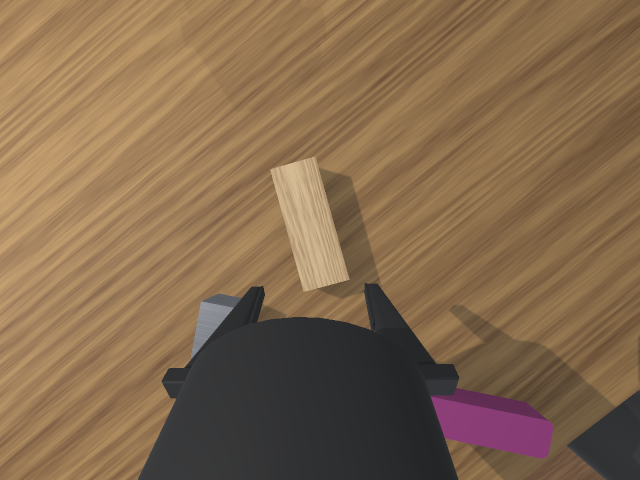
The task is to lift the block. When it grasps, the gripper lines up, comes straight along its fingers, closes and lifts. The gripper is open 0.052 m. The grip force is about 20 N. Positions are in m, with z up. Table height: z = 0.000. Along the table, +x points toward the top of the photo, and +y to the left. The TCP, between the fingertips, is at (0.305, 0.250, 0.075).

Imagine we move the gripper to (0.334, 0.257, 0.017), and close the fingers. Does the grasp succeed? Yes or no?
Yes

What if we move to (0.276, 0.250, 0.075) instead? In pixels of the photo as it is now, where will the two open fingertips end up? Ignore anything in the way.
(264, 346) and (364, 344)

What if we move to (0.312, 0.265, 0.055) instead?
(247, 271) and (334, 269)

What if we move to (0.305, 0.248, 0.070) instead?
(270, 288) and (366, 285)

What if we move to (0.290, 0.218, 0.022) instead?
(327, 297) and (401, 295)

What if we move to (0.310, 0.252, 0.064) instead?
(265, 278) and (357, 275)

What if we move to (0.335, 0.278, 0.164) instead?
(22, 215) and (276, 205)

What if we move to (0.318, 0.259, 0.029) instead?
(267, 259) and (342, 256)
